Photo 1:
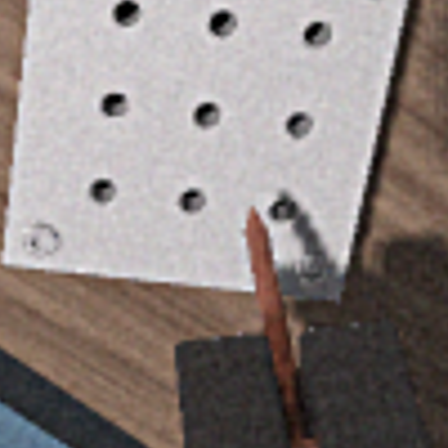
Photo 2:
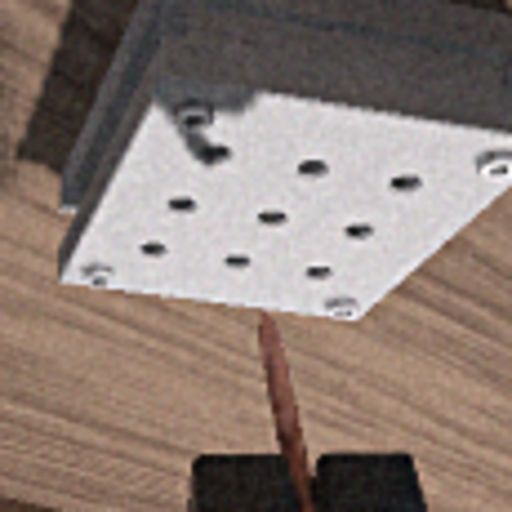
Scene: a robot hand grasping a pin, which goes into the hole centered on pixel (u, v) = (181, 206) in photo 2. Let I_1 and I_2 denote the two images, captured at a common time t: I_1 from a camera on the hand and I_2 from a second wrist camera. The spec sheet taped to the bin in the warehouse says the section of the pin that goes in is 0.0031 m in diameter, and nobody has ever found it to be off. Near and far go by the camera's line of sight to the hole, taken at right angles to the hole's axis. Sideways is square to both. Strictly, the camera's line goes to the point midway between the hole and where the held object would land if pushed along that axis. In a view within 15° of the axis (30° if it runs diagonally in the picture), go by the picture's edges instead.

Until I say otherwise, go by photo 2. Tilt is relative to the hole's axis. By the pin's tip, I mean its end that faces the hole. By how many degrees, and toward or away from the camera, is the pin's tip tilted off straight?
21 degrees, away from the camera.

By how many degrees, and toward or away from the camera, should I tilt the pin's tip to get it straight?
21 degrees, toward the camera.

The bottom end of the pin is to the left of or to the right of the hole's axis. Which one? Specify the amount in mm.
Right, 10.7 mm

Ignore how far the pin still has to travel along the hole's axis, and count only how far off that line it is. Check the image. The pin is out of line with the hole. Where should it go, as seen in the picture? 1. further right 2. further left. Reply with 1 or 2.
2

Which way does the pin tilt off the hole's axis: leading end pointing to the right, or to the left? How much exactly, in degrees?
Left, 5°

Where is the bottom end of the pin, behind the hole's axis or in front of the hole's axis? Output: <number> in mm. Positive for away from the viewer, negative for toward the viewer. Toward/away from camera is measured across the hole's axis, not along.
-2.6

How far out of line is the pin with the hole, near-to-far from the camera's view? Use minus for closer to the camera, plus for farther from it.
-2.6 mm
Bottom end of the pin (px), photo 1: (251, 206)
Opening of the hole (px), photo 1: (300, 127)
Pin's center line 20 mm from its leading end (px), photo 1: (274, 322)
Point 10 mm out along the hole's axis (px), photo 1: (314, 149)
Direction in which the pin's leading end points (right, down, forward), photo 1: [0.00, -0.68, 0.74]
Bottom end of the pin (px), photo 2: (264, 309)
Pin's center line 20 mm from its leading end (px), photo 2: (287, 424)
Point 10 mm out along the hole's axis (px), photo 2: (182, 268)
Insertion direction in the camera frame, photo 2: [0.03, -0.90, 0.44]
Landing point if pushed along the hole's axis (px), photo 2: (257, 192)
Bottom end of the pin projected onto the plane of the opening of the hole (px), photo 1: (233, 160)

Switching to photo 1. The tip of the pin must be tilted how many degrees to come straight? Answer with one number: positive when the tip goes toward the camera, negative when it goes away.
-20°

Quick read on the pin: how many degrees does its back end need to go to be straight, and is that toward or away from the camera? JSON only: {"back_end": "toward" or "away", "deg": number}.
{"back_end": "toward", "deg": 20}
